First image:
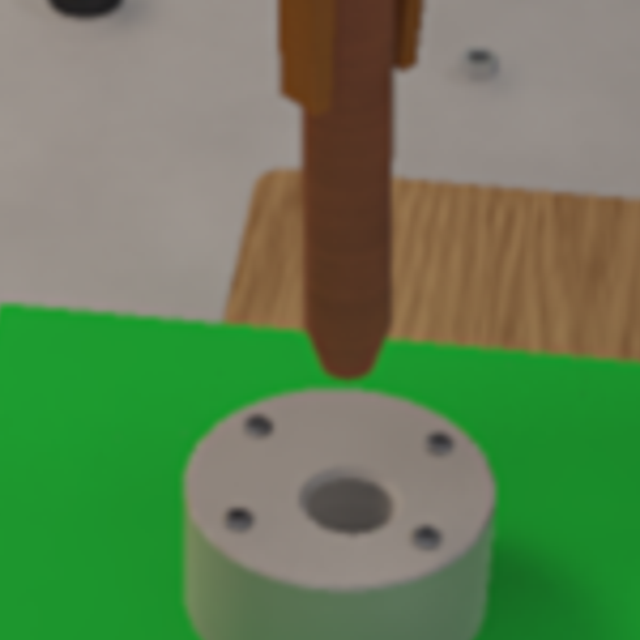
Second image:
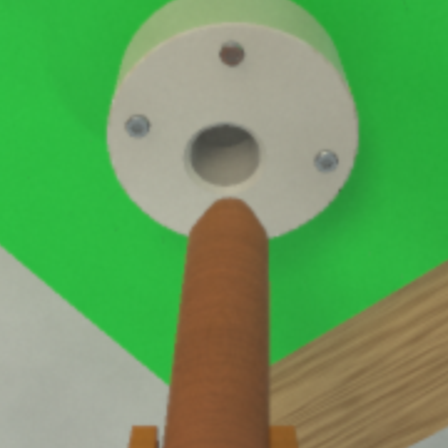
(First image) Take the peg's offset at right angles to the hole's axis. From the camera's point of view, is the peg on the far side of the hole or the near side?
The far side
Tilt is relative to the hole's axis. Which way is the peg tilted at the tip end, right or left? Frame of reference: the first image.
Right
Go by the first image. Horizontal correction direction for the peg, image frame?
right
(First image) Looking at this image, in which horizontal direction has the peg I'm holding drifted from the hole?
To the left.
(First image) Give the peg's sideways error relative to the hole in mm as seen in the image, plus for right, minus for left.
-2.0 mm
